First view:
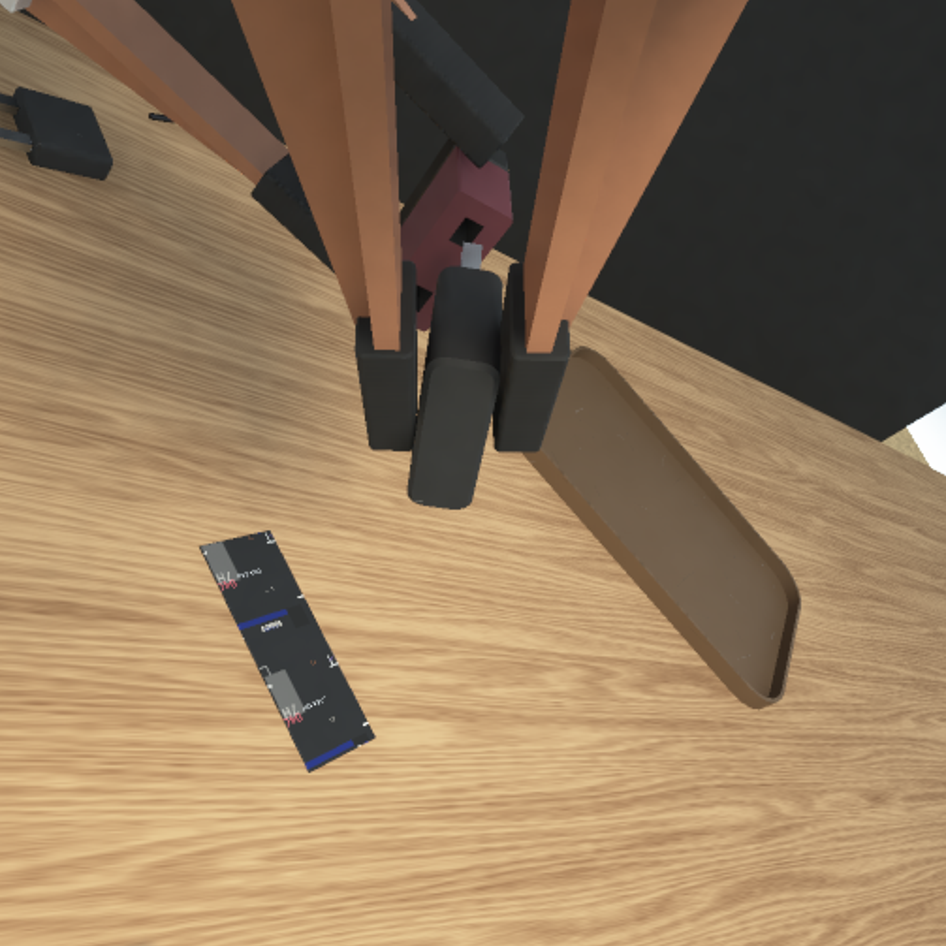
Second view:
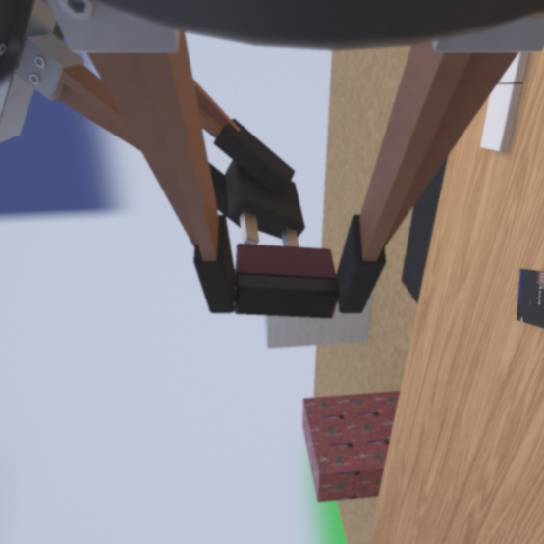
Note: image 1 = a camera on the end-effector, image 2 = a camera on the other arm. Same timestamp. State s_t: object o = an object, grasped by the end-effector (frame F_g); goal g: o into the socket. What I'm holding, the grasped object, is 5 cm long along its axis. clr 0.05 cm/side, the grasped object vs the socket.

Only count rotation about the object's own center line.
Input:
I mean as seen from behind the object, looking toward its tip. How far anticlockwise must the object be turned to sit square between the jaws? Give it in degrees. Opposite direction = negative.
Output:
7
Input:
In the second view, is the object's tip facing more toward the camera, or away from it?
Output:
Toward
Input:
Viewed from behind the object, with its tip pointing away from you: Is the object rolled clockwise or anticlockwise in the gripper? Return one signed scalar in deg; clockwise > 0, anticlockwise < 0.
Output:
7
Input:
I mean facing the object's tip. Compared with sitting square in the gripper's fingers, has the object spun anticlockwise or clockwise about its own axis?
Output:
Anticlockwise
